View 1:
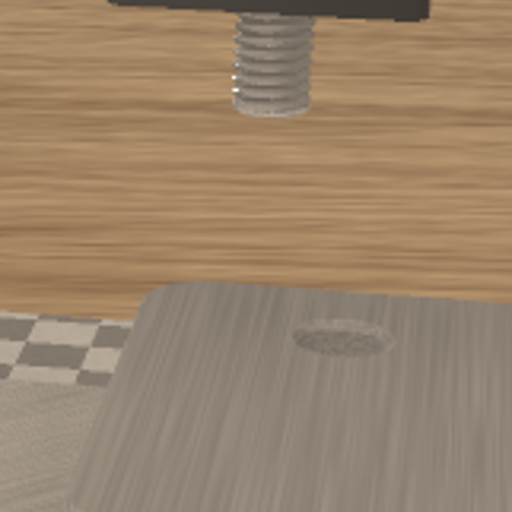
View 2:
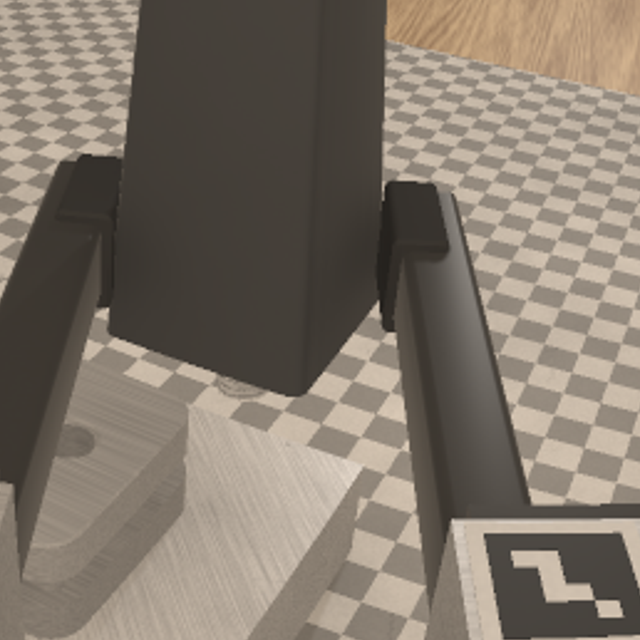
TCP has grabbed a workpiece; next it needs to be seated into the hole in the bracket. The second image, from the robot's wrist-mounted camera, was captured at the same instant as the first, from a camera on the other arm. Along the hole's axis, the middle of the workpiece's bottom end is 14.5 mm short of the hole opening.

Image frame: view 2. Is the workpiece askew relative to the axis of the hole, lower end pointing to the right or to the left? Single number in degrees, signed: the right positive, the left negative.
1
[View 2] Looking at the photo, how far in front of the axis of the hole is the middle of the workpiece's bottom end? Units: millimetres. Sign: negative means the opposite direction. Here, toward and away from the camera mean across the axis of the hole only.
4
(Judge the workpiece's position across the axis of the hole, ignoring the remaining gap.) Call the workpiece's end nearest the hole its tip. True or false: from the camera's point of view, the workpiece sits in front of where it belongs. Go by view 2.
True
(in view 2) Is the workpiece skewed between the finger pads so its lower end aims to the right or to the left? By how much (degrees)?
1° right
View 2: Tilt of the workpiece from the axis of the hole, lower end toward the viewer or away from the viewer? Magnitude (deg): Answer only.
1° toward
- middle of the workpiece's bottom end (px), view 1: [270, 107]
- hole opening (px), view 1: [341, 337]
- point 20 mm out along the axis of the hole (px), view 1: [357, 125]
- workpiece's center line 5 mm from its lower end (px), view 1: [273, 57]
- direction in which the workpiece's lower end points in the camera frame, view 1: [-0.02, 0.88, 0.47]
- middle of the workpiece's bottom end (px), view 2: [242, 386]
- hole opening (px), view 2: [68, 437]
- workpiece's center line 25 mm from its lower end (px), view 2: [251, 241]
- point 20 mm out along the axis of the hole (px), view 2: [66, 334]
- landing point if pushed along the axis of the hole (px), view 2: [237, 460]
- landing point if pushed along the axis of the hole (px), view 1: [262, 247]
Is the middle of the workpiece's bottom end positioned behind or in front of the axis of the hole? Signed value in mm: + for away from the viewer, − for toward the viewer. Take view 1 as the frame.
25
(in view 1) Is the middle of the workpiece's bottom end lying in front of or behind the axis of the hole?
behind
